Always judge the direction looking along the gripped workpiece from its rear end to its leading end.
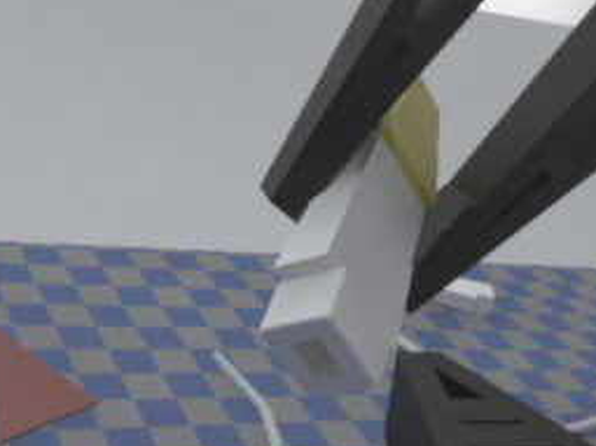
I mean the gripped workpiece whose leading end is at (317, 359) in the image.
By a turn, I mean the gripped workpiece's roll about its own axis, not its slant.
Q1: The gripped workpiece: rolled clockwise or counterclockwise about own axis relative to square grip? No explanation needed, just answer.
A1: Counterclockwise

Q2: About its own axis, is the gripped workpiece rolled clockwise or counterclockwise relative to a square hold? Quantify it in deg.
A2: Counterclockwise, 20°
